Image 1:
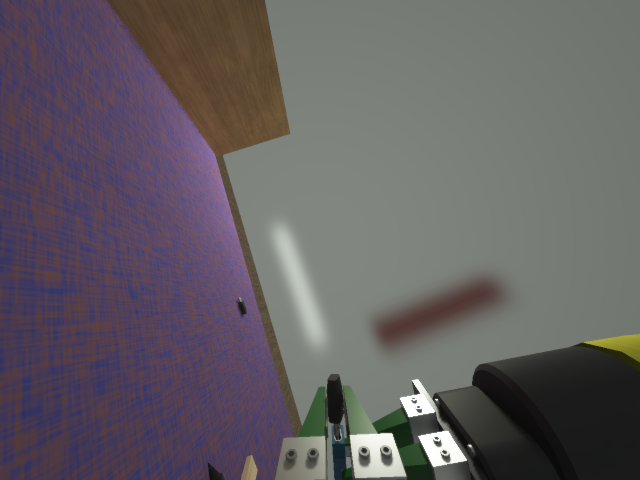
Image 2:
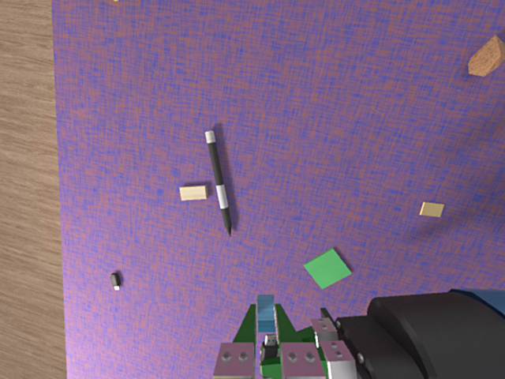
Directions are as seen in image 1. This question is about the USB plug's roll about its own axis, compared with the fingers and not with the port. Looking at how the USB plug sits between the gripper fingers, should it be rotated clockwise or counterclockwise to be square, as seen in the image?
Counterclockwise
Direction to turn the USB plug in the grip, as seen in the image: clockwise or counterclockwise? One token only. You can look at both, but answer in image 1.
counterclockwise
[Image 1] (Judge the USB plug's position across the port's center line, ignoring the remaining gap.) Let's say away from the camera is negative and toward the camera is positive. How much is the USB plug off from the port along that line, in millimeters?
+3.3 mm
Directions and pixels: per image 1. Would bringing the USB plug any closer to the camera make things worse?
Yes
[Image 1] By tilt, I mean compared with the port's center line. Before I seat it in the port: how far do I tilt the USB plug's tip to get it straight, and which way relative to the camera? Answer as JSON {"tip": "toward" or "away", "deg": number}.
{"tip": "away", "deg": 9}
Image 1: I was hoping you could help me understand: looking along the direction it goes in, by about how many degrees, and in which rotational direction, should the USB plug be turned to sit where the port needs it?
15° counterclockwise
